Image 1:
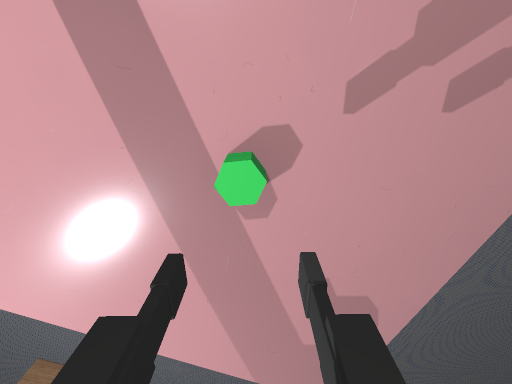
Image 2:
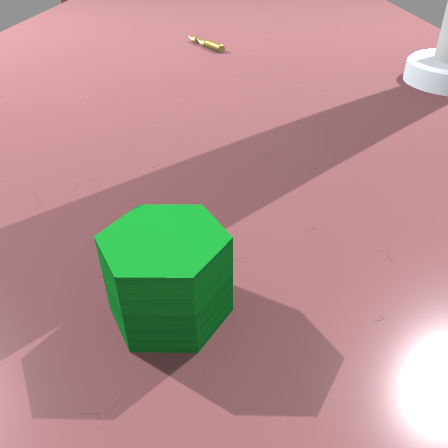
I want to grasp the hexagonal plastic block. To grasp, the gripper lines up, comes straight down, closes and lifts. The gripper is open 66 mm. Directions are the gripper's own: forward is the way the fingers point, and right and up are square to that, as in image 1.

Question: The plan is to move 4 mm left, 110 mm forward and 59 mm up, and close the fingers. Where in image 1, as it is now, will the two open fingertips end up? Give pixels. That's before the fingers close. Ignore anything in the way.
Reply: (206, 137) and (278, 136)

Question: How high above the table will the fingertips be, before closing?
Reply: 9 mm

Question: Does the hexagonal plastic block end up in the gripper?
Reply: No.
